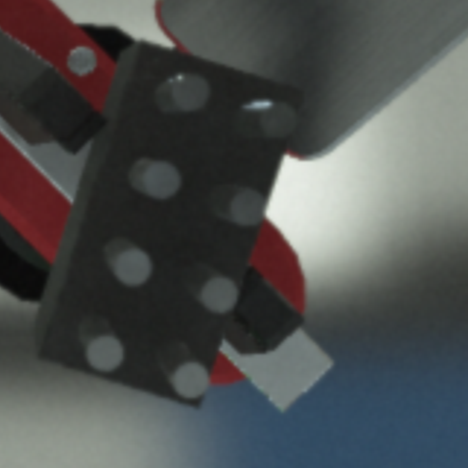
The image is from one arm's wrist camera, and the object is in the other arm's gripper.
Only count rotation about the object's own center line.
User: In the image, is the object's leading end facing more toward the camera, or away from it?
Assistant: toward

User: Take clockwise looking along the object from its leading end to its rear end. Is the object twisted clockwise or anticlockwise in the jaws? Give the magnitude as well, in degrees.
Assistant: 27 degrees anticlockwise

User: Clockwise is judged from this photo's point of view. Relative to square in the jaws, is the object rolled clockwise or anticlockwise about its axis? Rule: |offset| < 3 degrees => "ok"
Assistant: anticlockwise
